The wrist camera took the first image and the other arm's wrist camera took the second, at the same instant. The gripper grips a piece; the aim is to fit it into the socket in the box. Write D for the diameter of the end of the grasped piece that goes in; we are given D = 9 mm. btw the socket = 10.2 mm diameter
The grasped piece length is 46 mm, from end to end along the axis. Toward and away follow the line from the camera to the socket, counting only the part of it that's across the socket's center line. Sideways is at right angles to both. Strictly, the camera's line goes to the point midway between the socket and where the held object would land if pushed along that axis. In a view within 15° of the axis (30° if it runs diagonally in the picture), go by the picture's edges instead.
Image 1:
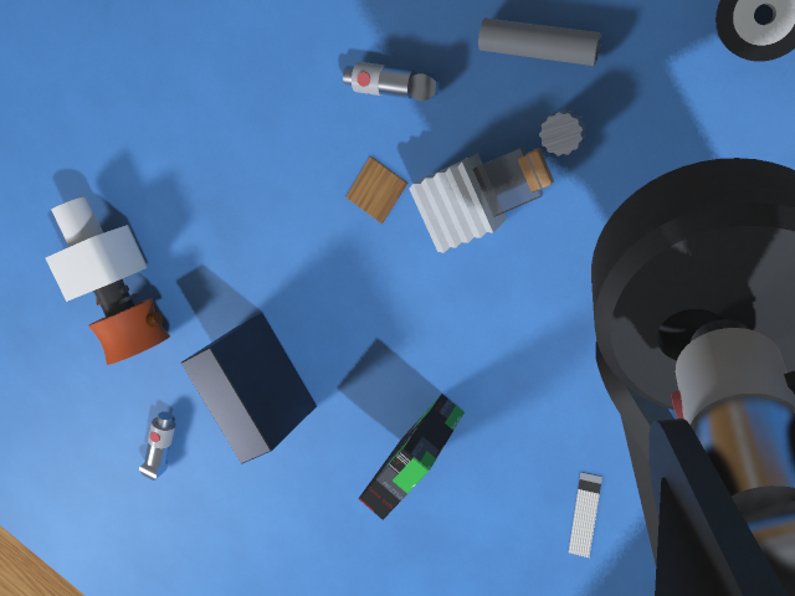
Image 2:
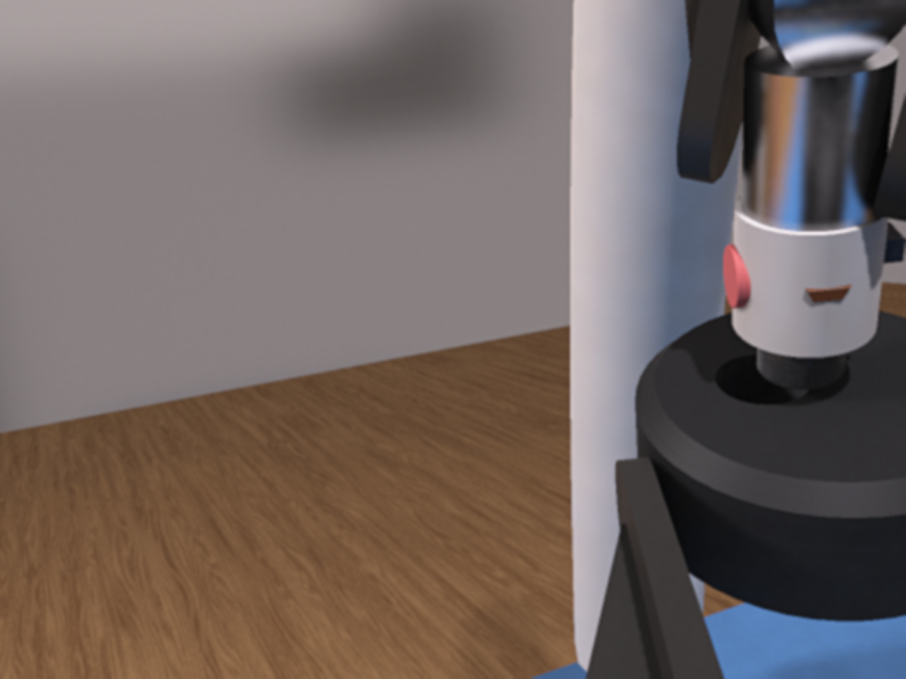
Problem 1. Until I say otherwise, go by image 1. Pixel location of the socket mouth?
(692, 336)
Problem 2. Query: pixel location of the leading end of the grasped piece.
(721, 342)
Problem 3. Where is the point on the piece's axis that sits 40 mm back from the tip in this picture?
(782, 572)
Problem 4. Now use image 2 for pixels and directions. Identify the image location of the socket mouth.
(762, 378)
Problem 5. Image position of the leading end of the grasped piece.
(799, 367)
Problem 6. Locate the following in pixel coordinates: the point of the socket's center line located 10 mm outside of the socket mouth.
(765, 299)
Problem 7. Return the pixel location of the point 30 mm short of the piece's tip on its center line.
(816, 95)
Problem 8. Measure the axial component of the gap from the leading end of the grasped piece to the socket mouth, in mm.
2 mm
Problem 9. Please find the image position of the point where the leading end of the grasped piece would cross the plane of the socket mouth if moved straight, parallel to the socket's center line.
(799, 382)
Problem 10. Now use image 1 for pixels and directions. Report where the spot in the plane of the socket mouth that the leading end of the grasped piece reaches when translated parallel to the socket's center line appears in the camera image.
(719, 334)
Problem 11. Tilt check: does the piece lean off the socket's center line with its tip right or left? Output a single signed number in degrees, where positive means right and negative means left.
0
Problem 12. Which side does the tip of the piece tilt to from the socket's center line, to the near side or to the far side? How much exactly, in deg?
0°
